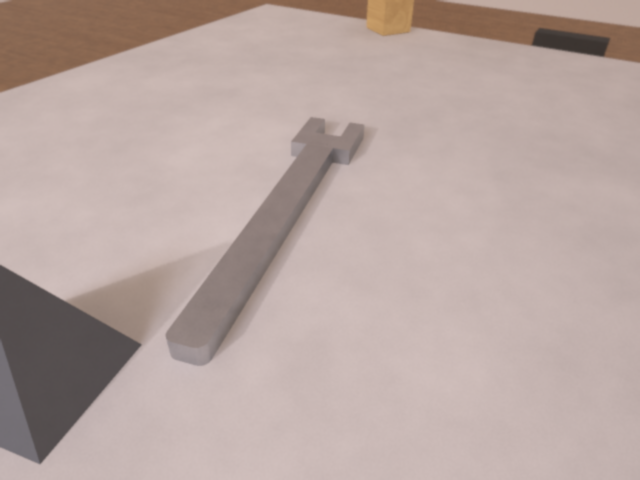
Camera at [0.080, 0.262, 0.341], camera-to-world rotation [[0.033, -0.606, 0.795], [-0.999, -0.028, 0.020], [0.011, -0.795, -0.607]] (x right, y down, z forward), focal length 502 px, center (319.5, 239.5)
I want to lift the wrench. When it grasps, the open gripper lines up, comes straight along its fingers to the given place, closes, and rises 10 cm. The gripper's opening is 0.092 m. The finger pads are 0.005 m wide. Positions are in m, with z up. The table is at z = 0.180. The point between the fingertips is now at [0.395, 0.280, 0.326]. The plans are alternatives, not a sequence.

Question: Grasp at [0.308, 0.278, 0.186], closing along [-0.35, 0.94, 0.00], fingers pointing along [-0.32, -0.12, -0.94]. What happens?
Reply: It swings in the fingers, since they grip too far from its center of mass.

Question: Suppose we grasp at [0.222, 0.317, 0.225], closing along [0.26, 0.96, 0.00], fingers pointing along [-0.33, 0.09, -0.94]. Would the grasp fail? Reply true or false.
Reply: true

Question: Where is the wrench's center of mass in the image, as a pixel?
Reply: [289, 197]

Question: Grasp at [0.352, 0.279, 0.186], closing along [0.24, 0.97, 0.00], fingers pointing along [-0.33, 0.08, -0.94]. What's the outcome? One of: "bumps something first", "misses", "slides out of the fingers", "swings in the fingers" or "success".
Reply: success
